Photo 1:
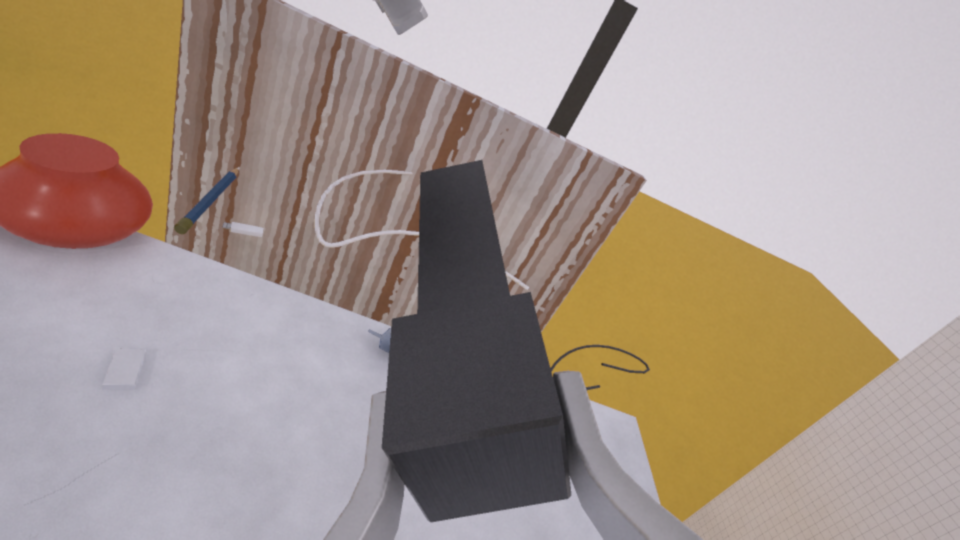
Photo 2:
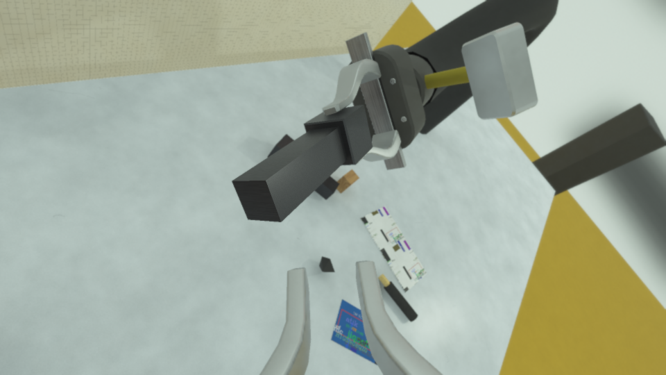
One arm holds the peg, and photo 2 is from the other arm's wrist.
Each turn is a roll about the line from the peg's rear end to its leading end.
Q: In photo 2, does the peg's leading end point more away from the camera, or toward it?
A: Toward
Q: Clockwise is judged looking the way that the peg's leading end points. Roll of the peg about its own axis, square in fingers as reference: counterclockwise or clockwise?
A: Counterclockwise
